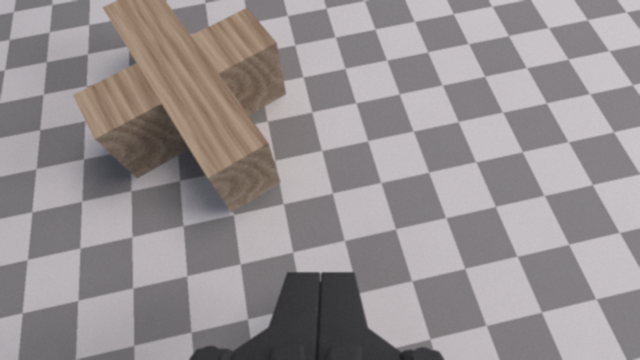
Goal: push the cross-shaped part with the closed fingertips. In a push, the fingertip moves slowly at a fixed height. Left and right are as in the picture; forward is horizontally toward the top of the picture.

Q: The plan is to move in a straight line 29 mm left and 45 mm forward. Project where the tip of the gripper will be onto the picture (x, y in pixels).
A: [227, 142]

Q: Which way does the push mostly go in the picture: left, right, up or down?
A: up

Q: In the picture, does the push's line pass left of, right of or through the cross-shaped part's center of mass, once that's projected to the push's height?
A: Through it

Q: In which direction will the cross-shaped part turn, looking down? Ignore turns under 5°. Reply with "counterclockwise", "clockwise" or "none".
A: none
